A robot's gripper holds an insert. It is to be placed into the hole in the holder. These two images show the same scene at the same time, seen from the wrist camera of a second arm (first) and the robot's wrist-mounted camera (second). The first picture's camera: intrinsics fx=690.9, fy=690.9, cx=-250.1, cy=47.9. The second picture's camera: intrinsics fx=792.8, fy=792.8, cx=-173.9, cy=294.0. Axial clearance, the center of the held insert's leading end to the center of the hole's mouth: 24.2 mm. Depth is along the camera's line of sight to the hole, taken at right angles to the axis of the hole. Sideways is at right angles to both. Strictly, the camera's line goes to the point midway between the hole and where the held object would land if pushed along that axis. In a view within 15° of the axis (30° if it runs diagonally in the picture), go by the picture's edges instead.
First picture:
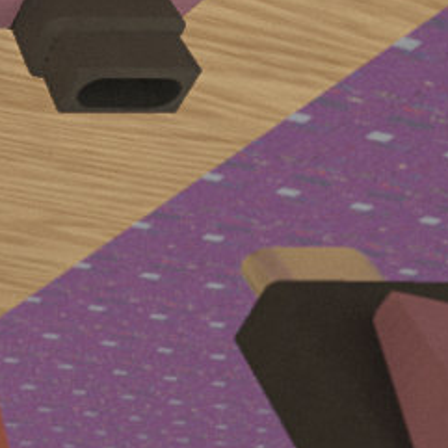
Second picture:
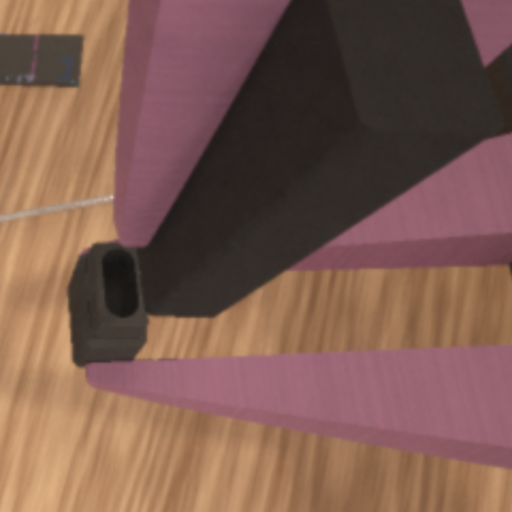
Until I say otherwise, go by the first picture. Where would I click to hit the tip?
[300, 262]
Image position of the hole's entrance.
[128, 93]
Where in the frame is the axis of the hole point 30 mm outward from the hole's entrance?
[247, 314]
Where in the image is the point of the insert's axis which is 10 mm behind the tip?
[367, 349]
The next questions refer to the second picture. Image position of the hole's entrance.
[120, 282]
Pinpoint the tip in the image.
[156, 276]
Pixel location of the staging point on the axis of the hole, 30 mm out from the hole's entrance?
[160, 205]
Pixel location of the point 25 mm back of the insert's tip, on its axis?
[240, 192]
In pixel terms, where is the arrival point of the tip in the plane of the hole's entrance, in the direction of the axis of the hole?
[123, 328]
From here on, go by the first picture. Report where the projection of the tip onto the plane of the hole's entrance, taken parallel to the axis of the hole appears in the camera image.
[194, 94]
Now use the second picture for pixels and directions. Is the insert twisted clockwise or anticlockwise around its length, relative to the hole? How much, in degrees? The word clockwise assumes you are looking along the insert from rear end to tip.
1° anticlockwise
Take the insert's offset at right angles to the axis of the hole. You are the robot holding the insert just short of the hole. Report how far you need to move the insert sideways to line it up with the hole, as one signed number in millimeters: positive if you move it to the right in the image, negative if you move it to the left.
-4.3 mm
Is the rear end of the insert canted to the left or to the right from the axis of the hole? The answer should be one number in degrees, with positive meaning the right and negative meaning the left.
+7
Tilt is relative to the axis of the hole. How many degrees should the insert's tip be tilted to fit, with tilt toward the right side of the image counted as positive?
7°
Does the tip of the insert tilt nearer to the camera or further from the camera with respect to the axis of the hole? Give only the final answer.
nearer
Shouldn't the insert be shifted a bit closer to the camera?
No
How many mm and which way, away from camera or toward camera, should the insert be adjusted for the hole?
7.5 mm away from the camera.
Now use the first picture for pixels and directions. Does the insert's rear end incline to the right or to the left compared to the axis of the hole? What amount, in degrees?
5° right
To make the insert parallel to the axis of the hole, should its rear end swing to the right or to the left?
left
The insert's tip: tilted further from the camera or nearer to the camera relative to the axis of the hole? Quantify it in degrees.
8° further
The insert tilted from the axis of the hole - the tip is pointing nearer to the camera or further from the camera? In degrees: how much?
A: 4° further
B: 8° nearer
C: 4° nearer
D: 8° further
D
